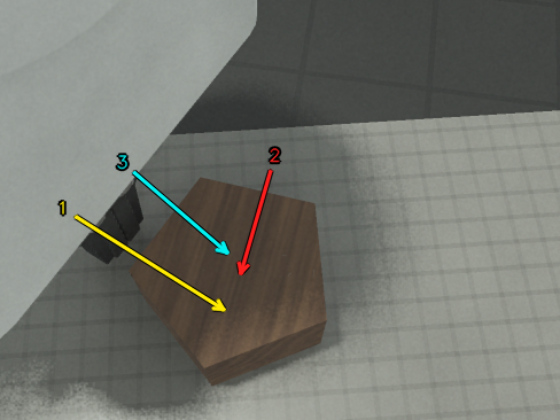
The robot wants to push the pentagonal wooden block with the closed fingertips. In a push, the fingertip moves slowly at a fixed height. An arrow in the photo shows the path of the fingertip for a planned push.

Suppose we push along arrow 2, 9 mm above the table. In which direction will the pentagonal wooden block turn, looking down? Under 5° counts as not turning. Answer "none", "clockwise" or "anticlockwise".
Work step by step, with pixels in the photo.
The push goes from (270, 171) to (240, 273).
In the photo, it goes mostly down.
The center of mass is at (237, 279). Projected to the push's height, it's at (237, 284).
The push's line passes through the center of mass.
Pushing down, through the center of mass, slides it with almost no turn.
Answer: none
